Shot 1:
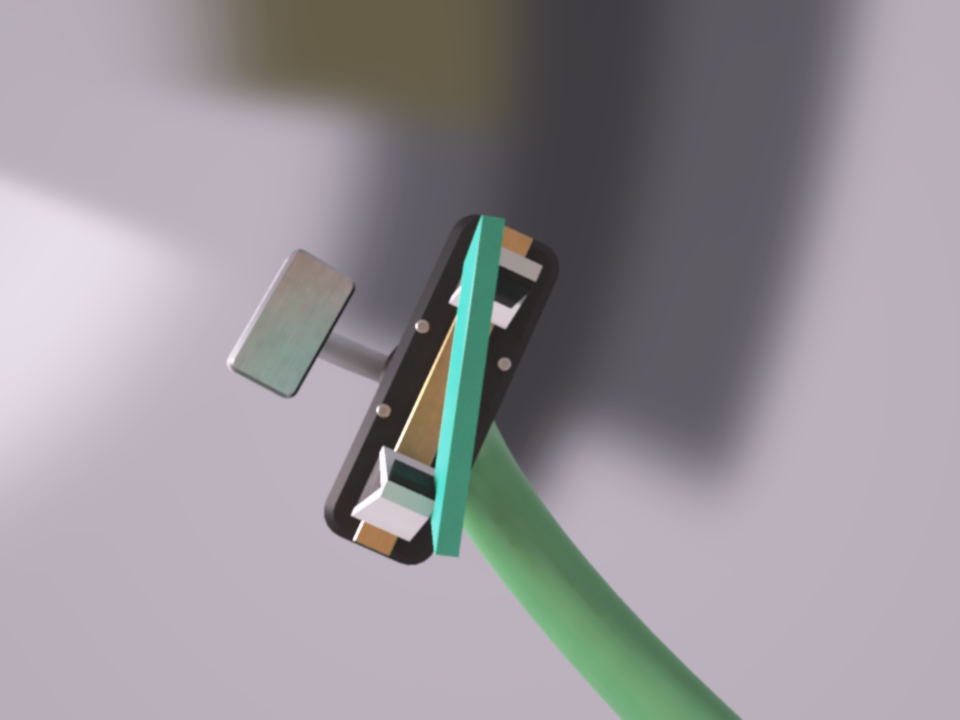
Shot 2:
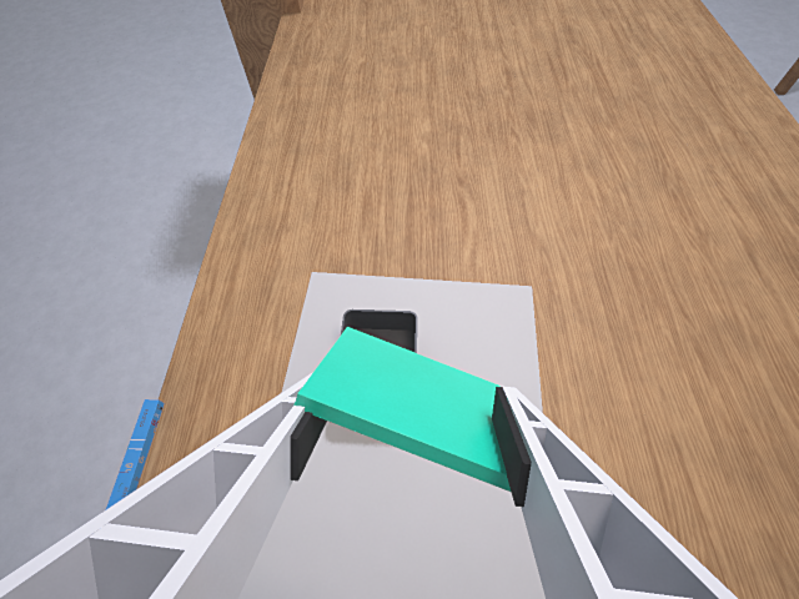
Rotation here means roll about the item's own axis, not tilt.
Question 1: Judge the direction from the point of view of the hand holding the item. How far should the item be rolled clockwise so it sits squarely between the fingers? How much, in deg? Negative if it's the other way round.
-17
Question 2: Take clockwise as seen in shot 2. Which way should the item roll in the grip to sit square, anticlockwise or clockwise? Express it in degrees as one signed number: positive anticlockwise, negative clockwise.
17
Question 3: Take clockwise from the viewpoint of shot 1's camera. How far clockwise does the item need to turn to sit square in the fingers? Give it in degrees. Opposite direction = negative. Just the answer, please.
17
